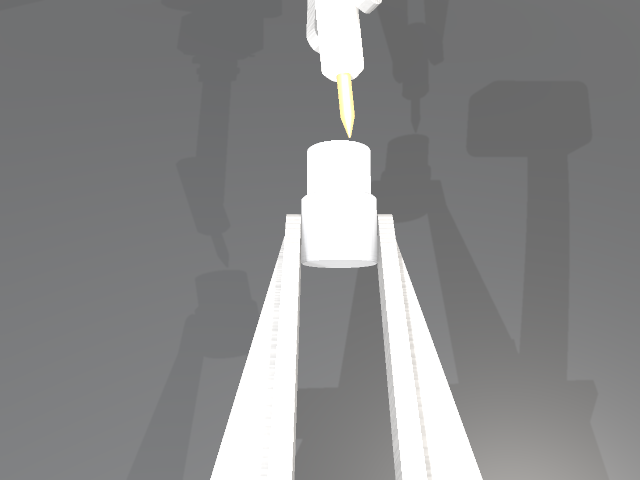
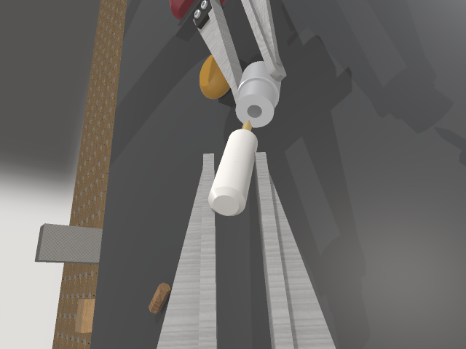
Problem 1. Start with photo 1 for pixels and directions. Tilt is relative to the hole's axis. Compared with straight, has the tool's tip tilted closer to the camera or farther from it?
Farther from the camera.
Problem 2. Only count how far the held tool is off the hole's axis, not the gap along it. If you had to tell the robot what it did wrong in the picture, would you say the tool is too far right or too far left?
I'd say it's too far right.
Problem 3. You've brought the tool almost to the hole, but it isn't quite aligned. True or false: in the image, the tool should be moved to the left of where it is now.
True
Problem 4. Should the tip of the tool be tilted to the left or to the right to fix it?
The tip should be tilted to the left.
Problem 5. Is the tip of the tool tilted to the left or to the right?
The tip is tilted to the right.
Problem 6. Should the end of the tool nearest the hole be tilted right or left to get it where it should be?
left
